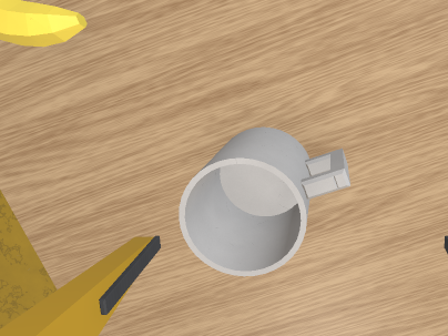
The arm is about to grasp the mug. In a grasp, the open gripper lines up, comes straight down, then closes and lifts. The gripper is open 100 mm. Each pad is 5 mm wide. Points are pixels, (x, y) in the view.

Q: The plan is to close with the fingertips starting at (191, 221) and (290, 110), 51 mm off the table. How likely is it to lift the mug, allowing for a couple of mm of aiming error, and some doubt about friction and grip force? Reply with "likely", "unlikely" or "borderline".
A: borderline
